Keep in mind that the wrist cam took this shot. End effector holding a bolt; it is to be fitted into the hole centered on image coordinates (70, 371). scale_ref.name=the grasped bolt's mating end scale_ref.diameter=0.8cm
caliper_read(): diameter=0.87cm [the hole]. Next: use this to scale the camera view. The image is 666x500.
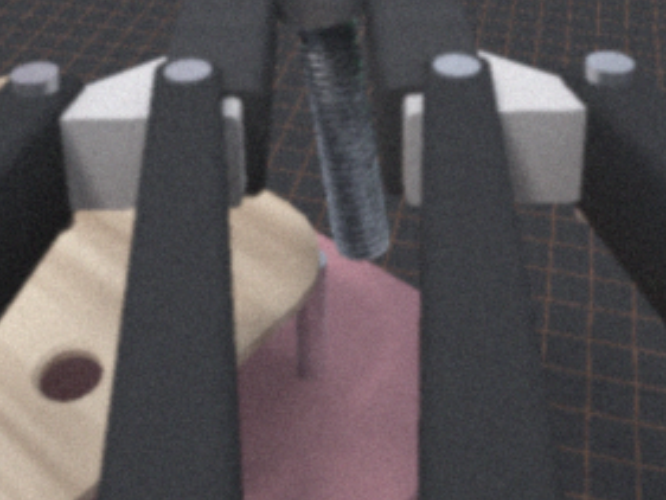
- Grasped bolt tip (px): (362, 245)
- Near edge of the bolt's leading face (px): (366, 261)
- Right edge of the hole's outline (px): (103, 367)
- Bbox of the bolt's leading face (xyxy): [336, 228, 389, 262]
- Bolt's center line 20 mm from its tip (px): (342, 123)
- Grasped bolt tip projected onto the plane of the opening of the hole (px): (361, 289)
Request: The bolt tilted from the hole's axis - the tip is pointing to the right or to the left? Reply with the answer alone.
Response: Right
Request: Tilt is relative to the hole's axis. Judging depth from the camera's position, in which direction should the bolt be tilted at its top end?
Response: Toward the camera's position
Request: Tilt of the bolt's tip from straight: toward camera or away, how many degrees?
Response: Toward, 7°
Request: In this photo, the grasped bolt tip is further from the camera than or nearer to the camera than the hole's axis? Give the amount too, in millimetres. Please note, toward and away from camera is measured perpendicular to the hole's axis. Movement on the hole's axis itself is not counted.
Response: 9.4 mm further
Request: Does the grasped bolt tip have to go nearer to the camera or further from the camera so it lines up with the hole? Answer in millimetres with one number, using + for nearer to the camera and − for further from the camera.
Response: 9.4
